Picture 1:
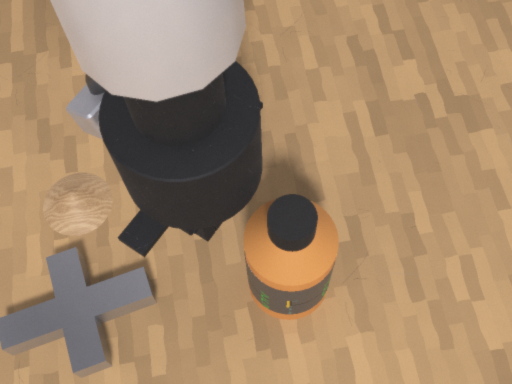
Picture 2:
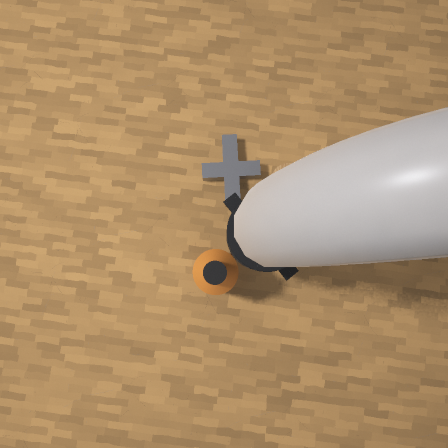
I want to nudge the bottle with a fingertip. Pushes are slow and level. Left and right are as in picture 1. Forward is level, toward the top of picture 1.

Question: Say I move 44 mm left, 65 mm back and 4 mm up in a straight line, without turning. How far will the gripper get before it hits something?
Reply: About 50 mm

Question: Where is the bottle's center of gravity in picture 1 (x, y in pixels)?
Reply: [289, 257]
